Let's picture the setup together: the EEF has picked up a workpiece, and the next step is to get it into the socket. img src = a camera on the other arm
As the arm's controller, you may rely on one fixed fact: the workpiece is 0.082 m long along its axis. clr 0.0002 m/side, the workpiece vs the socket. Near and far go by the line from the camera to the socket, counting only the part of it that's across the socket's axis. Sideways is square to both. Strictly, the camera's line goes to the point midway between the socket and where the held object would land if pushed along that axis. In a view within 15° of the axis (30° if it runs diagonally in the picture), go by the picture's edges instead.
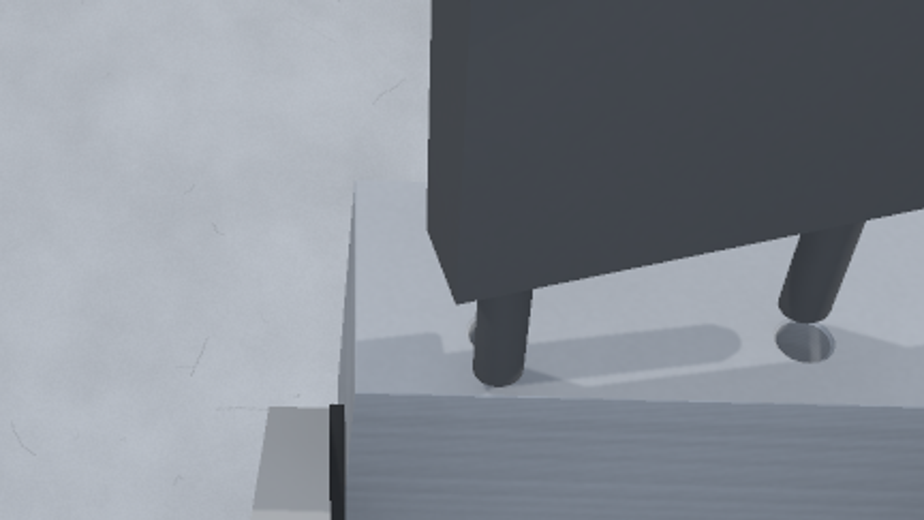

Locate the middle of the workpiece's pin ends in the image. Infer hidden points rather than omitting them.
(650, 341)

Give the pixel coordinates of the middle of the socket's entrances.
(648, 336)

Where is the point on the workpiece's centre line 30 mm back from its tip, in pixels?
(718, 47)

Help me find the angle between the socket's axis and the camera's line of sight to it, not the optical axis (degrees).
43.1°

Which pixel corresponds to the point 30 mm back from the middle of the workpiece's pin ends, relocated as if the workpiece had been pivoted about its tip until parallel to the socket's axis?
(762, 56)

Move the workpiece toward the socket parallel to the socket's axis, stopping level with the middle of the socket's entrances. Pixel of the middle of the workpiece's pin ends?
(644, 355)

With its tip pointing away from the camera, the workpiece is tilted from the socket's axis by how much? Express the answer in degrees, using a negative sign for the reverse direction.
0.0

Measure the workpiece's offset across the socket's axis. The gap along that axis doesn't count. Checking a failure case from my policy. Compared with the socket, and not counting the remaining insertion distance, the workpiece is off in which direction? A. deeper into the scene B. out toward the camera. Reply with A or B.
B

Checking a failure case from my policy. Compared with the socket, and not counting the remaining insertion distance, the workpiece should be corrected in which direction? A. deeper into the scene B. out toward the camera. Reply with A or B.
A

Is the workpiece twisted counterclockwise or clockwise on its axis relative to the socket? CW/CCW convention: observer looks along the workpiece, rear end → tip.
counterclockwise

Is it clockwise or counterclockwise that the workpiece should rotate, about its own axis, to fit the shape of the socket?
clockwise

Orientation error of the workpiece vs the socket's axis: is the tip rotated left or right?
right

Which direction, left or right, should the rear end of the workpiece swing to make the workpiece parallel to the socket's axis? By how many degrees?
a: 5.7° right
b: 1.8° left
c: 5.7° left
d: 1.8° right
a
